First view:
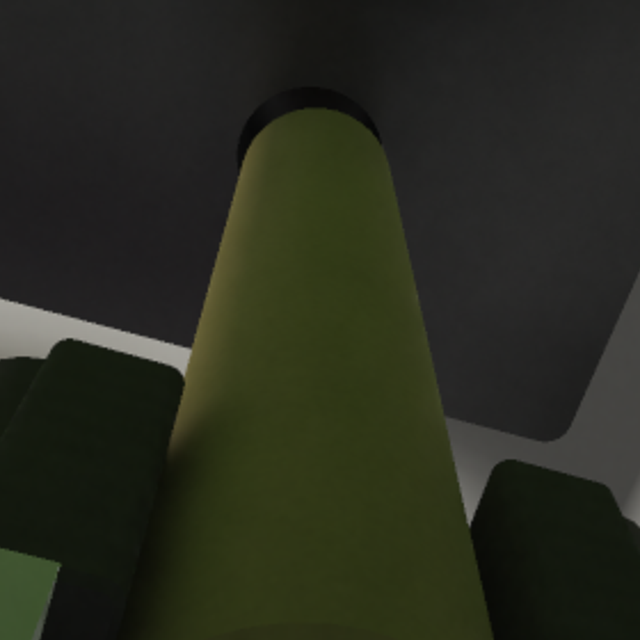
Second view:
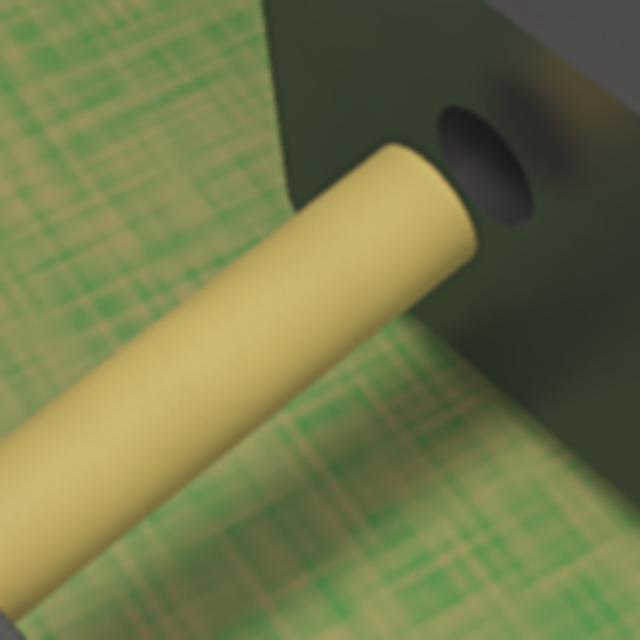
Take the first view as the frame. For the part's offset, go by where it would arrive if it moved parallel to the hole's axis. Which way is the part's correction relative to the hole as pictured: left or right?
Left
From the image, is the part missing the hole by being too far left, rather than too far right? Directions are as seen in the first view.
No
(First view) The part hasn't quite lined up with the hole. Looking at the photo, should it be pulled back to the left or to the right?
It should be pulled back to the left.
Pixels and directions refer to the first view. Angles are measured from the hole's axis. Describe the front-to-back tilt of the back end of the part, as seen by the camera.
Leaning toward the camera
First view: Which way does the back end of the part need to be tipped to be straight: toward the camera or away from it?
The back end needs to be tipped away from the camera.
